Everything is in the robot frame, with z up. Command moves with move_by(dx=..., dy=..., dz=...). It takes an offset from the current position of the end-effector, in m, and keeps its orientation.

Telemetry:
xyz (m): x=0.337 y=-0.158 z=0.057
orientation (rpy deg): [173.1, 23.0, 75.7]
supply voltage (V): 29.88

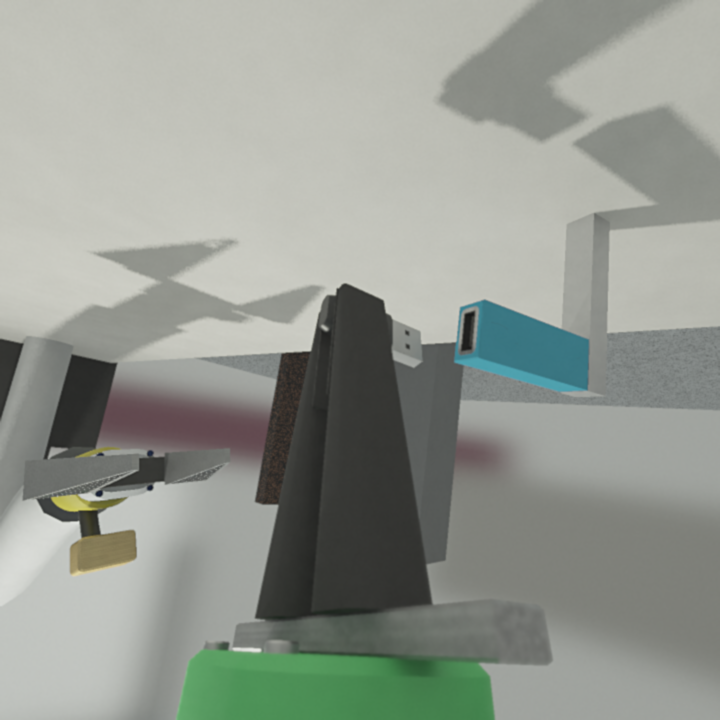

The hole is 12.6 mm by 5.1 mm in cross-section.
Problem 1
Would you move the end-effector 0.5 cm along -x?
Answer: move_by(dx=-0.005, dy=0.000, dz=0.000)
